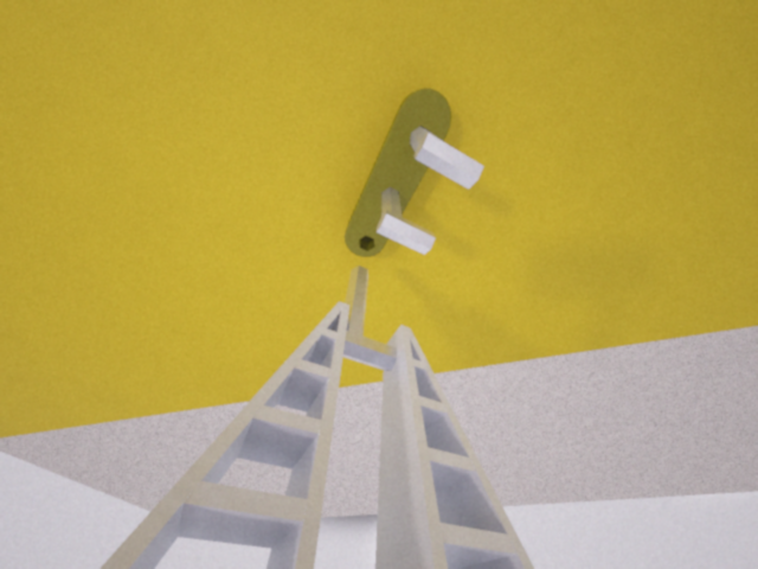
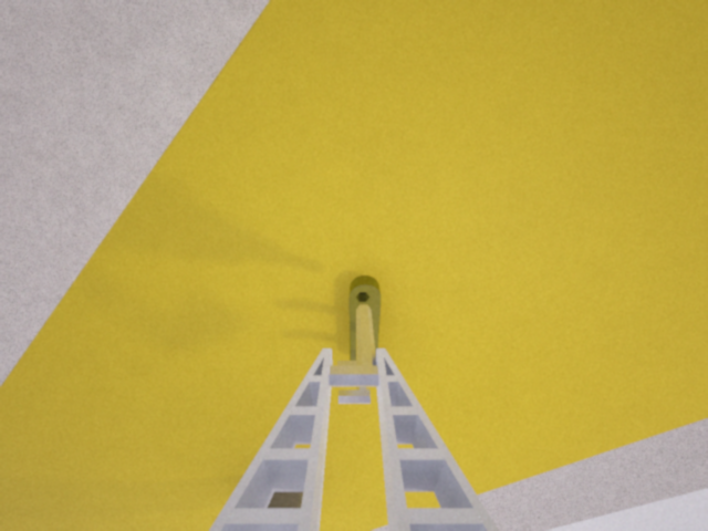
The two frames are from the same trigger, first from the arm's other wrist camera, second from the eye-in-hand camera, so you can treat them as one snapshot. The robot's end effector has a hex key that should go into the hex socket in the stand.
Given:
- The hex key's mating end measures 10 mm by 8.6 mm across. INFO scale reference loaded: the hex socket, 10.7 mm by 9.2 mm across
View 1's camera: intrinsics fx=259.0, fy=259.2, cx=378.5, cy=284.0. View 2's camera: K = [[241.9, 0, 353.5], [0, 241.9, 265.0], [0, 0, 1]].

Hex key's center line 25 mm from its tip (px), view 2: (365, 336)
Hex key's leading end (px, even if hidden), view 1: (360, 272)
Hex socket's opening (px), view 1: (366, 243)
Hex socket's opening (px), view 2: (362, 297)
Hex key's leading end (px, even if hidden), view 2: (363, 309)
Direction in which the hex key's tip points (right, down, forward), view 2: [0.00, -0.46, 0.89]
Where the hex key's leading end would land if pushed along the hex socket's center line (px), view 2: (362, 290)
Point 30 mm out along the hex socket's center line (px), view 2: (364, 323)
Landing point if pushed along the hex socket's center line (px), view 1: (363, 252)

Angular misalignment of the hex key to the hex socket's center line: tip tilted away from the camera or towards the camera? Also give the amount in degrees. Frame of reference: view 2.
0 degrees

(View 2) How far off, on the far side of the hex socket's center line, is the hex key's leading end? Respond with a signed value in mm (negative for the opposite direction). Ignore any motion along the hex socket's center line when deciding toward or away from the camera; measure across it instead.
-6

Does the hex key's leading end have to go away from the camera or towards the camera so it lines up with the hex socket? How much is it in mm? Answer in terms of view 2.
6 mm away
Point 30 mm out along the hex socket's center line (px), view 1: (363, 270)

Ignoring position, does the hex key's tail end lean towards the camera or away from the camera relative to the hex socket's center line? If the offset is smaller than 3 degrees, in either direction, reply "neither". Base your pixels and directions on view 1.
neither
